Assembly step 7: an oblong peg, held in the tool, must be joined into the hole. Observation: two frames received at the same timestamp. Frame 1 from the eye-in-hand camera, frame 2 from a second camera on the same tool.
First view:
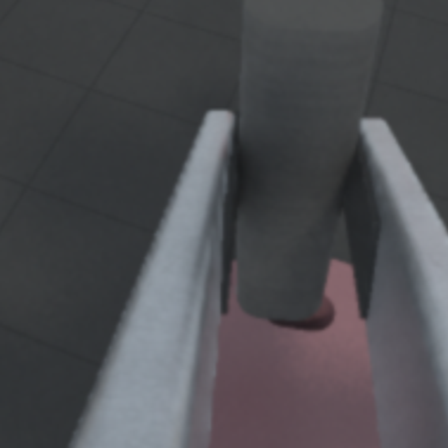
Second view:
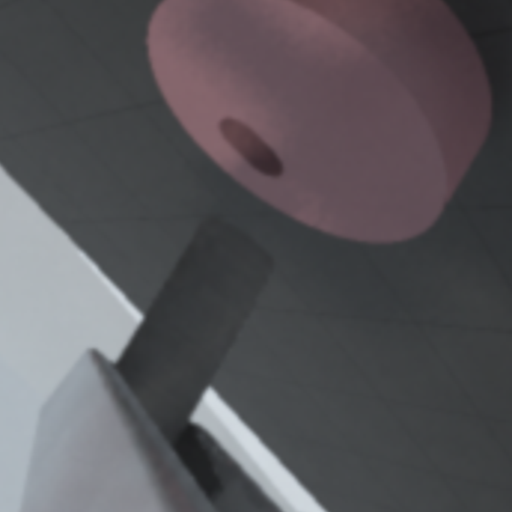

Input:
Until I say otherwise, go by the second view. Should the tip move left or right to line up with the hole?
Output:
Left
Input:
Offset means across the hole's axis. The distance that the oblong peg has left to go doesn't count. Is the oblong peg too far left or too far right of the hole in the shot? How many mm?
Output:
Right, 11.3 mm
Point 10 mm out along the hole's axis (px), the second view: (228, 176)
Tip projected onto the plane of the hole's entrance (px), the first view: (264, 346)
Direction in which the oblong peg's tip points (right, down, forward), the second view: [0.53, -0.80, 0.29]
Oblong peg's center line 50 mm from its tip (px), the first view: (294, 168)
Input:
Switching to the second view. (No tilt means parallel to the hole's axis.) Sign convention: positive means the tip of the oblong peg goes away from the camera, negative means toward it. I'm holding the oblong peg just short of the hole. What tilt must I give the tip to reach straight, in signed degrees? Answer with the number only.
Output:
-2.2
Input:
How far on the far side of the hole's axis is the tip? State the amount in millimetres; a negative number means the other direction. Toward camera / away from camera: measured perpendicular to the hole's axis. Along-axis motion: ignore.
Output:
-9.8
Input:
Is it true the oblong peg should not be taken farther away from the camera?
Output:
No
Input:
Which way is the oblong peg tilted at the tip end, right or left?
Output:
Left
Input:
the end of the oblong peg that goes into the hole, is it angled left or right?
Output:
left
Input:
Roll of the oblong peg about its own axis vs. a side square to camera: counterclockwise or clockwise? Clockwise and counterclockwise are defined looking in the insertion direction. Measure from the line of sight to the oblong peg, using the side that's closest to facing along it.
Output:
Clockwise
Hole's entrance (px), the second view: (251, 147)
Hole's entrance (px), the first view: (298, 309)
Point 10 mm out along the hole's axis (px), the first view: (304, 290)
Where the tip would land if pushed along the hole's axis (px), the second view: (301, 160)
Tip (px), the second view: (238, 245)
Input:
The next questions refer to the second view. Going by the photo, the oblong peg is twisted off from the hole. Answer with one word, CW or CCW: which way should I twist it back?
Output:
CW
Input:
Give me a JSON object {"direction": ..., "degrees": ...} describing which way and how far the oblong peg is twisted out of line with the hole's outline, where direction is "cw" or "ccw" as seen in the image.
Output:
{"direction": "ccw", "degrees": 4.4}
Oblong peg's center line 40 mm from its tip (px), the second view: (149, 396)
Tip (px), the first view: (279, 295)
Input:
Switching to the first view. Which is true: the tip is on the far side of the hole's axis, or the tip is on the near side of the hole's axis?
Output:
Near side
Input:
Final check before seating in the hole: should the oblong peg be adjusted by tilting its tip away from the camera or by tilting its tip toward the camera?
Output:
It should be adjusted by tilting its tip 4.7° toward the camera.
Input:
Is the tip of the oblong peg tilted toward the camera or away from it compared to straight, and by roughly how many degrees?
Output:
Away from the camera, 4.7°
